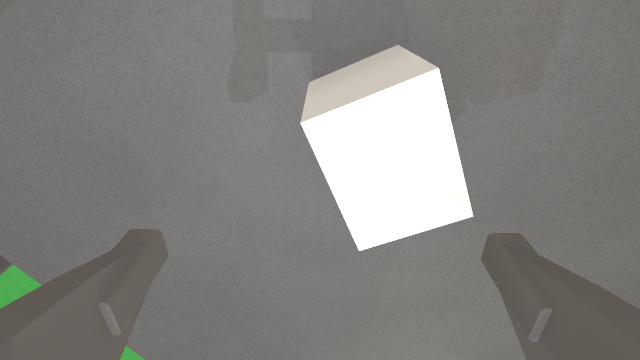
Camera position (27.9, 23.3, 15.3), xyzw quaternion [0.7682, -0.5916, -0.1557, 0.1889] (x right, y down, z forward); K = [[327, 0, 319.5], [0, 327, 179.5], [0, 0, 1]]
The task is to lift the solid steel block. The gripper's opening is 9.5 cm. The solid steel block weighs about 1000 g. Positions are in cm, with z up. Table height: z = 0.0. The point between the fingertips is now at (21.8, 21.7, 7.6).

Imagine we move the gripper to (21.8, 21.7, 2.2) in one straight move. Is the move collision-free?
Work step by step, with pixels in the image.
Path of the gripper's tip: (323, 245) to (324, 166)
Height above the table: 7.6 cm to 2.2 cm
After 1.9 cm, a finger hits the solid steel block at (469, 199).
Answer: No.

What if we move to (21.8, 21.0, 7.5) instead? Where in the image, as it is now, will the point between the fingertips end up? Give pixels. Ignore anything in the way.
(345, 247)

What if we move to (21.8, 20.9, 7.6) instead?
(350, 250)

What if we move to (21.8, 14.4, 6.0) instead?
(517, 259)

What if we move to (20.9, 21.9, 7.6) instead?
(311, 264)

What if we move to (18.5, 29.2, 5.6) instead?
(107, 236)

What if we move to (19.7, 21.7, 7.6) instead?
(307, 292)

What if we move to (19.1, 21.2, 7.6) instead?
(319, 307)
